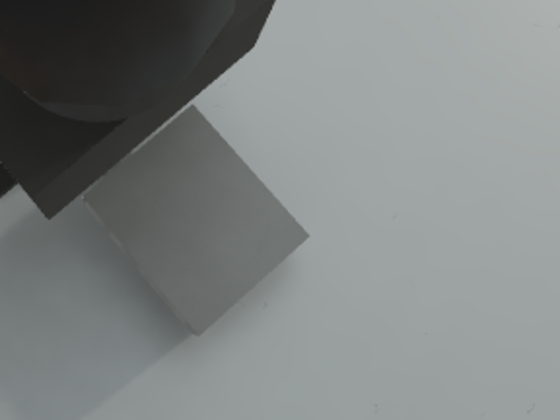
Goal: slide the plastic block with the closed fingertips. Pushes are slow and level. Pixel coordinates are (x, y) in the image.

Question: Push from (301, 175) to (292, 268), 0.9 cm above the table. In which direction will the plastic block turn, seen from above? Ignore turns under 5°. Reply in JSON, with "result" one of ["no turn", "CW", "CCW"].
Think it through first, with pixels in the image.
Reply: In the image, it goes mostly down.
The center of mass is at (192, 221).
The push's line passes right of the center of mass.
Pushing down, right of the center of mass, turns it clockwise.
Answer: {"result": "CW"}
